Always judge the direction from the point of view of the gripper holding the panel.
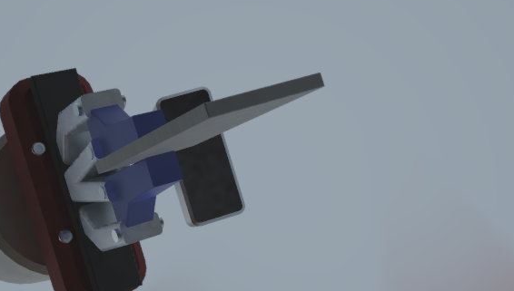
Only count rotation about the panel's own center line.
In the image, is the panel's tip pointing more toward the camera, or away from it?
Toward
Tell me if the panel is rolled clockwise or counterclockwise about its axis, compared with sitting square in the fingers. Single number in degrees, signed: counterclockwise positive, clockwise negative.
-2
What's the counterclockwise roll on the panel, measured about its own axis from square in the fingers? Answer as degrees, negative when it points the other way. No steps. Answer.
-2
